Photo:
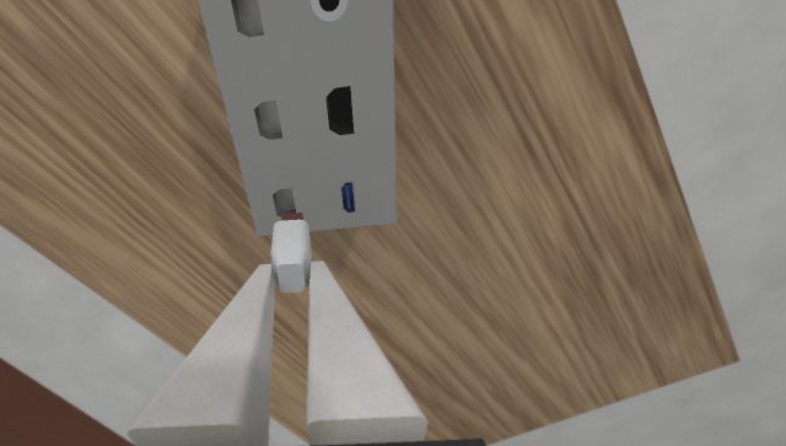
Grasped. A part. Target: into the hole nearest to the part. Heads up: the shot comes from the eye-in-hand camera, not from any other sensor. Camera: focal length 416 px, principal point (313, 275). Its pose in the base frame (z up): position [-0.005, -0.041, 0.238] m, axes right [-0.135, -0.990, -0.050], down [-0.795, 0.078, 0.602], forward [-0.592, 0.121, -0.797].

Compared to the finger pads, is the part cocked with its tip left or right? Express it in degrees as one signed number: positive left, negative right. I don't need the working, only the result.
0
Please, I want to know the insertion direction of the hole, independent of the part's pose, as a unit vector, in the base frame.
[0.00, 0.00, -1.00]
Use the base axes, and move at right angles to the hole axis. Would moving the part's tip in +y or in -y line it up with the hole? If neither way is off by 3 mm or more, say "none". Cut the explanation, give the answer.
+y
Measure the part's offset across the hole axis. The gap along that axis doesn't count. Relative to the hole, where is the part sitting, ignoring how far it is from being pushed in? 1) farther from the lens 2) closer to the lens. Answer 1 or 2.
2
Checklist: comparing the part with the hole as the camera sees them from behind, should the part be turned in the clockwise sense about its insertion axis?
No
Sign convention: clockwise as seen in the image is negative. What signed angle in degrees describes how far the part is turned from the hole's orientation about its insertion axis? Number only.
-4
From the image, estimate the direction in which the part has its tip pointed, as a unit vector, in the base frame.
[0.11, 0.05, -0.99]
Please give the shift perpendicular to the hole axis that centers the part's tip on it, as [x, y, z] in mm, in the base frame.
[-1.4, 6.5, 0.0]
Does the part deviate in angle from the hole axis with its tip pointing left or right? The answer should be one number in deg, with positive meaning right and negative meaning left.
-5
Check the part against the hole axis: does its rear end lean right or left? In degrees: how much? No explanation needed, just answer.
Right, 5 deg
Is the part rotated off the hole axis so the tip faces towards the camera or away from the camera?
Towards
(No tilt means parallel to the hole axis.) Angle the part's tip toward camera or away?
away
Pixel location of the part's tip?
(293, 227)
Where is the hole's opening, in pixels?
(284, 204)
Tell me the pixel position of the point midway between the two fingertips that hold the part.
(292, 268)
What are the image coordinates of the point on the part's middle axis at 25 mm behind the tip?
(291, 269)
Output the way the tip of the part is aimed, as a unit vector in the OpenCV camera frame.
[-0.01, -0.68, 0.73]
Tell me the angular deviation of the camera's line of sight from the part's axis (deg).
36 deg
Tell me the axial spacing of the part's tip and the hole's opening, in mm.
24.0 mm
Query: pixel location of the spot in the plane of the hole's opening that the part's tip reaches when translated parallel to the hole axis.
(298, 200)
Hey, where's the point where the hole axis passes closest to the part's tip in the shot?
(278, 231)
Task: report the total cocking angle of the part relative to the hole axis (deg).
7 deg
